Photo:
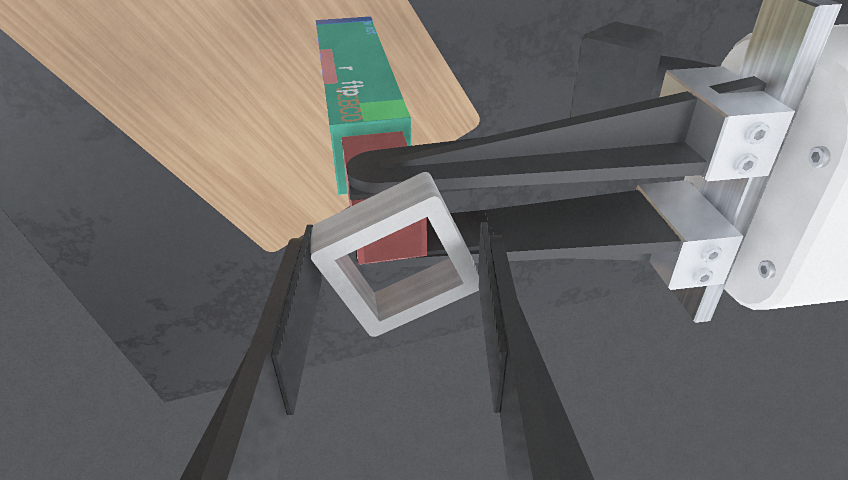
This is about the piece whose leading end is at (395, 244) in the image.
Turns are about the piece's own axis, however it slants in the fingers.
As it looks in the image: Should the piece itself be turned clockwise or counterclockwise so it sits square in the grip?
clockwise

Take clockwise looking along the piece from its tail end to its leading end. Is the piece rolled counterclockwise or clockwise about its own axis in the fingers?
counterclockwise

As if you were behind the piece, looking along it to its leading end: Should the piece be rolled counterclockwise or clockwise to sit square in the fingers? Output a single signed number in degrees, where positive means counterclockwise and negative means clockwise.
-23

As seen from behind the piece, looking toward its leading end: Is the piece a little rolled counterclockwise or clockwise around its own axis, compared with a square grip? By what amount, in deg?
23° counterclockwise
